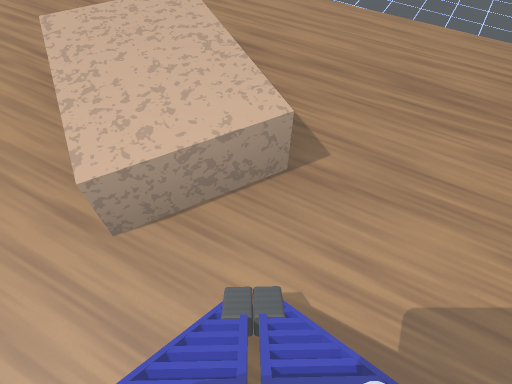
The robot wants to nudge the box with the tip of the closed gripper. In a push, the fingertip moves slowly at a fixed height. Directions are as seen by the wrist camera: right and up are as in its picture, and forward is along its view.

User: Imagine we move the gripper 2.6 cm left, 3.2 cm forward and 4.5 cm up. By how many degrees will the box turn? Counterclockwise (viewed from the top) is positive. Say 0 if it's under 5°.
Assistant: 0
